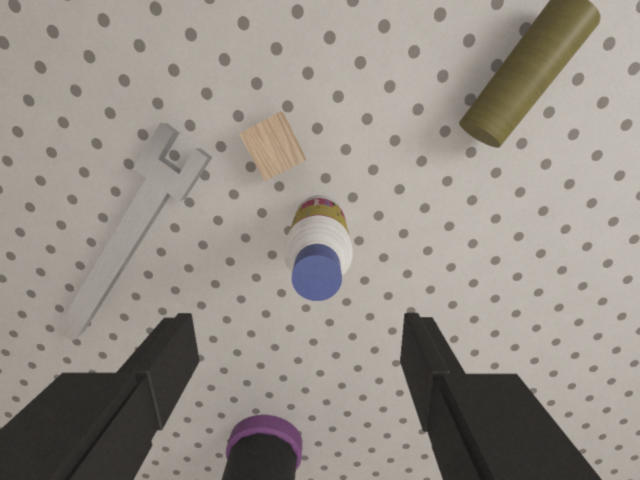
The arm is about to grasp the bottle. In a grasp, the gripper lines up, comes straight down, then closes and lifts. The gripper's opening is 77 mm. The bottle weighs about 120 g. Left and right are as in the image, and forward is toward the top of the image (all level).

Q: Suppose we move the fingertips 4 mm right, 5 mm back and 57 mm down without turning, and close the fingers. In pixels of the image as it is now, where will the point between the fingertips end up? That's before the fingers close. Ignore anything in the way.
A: (314, 281)

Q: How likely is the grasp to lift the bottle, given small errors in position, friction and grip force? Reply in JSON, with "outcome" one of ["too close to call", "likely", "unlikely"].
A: {"outcome": "too close to call"}

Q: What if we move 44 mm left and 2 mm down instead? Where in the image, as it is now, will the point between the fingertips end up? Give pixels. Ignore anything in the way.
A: (185, 333)

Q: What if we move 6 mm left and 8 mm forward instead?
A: (281, 319)
